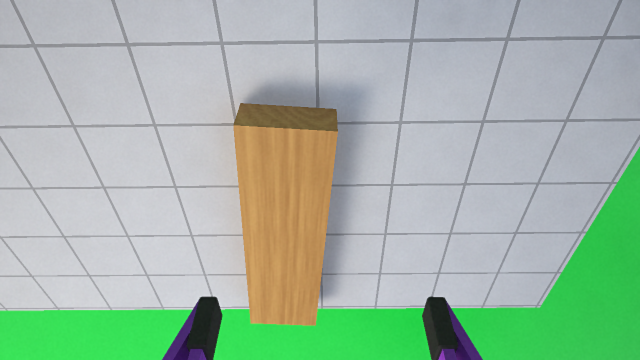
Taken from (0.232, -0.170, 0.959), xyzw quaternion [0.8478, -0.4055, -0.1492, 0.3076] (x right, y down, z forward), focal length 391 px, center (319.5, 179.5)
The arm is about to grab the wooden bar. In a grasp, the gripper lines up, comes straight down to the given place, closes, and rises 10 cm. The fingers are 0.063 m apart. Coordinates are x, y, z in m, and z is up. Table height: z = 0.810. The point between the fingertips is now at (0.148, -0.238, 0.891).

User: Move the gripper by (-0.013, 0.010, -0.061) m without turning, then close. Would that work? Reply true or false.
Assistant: false

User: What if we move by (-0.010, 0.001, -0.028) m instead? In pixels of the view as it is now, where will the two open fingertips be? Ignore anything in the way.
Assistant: (220, 250) and (386, 250)

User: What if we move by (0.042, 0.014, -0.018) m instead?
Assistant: (263, 162) and (493, 162)

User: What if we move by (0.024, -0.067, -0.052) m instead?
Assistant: (401, 231) and (542, 231)

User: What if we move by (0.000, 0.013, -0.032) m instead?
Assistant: (206, 215) and (382, 214)
